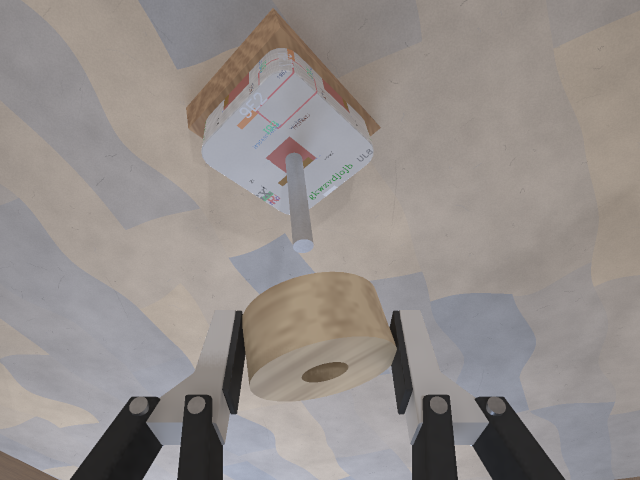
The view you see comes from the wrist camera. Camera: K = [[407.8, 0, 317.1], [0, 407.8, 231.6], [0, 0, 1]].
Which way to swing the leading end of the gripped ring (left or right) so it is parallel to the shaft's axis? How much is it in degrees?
right, 6 degrees
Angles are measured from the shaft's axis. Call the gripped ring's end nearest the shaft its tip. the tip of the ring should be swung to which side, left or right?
right
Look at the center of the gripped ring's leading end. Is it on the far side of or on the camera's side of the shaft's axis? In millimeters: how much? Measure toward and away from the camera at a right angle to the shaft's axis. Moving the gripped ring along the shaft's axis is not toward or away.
far side, 0.2 mm
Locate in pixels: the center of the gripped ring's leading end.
(310, 311)
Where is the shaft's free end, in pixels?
(303, 246)
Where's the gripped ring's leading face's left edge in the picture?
(243, 325)
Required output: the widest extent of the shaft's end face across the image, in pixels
21 px
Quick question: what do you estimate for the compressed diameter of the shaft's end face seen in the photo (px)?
14 px
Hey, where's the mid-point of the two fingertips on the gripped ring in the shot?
(317, 324)
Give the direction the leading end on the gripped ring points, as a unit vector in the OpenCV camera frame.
[-0.22, -0.76, 0.62]
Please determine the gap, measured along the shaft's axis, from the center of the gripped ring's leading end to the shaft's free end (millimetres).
29.4 mm
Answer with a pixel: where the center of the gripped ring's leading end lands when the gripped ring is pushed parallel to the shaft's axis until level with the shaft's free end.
(303, 246)
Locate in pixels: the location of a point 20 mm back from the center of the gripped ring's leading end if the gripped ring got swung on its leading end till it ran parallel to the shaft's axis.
(316, 366)
